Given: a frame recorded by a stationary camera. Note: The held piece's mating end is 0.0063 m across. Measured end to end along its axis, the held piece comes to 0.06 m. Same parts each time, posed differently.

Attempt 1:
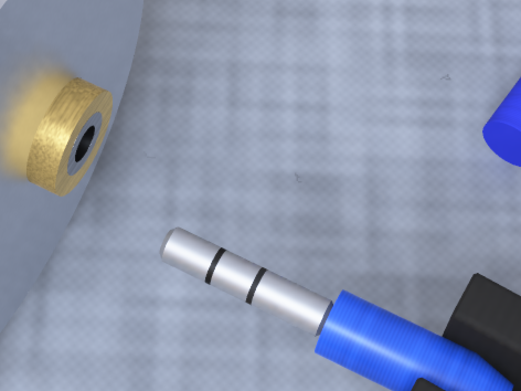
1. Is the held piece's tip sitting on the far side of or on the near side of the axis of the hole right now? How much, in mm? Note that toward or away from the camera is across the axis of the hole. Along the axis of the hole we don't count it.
near side, 3.4 mm
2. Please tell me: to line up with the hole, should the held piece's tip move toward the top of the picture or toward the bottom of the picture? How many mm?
up, 9.0 mm
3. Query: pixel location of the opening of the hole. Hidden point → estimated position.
(84, 143)
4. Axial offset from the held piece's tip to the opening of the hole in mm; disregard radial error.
21.0 mm

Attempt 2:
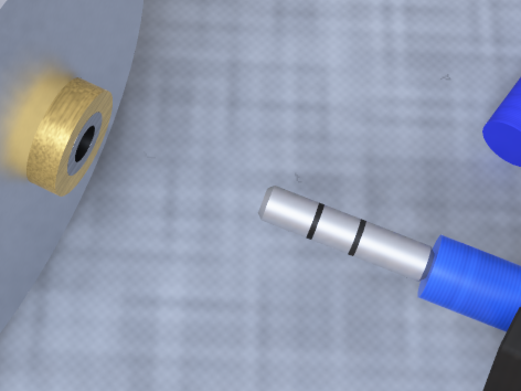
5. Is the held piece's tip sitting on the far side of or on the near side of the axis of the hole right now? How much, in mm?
far side, 1.9 mm
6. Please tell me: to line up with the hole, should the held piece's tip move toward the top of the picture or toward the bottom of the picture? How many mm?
down, 4.2 mm
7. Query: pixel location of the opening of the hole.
(84, 143)
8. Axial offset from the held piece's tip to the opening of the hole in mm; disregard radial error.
32.1 mm
